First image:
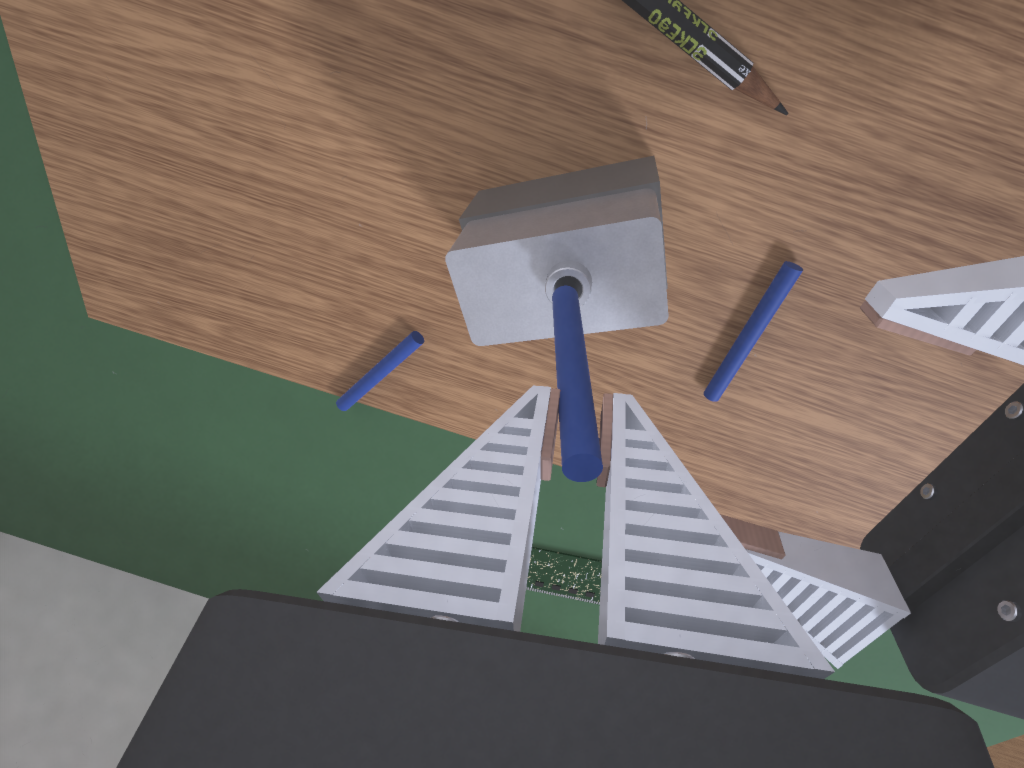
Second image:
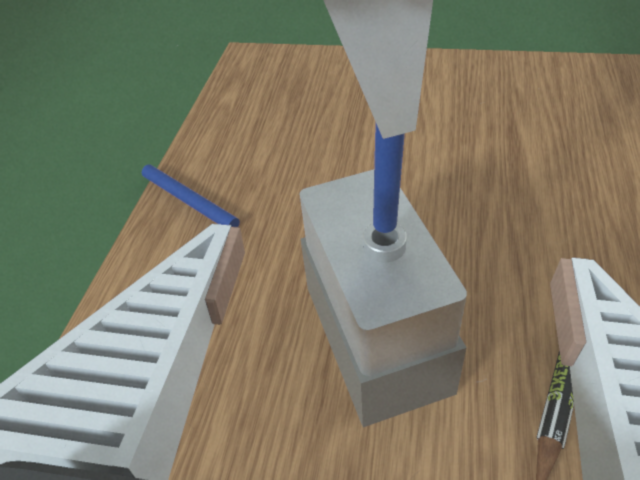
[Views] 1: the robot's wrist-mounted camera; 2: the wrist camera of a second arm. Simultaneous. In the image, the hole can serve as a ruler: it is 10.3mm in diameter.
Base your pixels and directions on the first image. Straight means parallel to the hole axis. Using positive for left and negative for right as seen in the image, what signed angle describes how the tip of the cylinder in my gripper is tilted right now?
7°

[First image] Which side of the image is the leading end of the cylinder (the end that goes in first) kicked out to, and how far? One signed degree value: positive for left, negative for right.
7°

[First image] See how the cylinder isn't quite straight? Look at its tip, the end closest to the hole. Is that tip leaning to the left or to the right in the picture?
Left
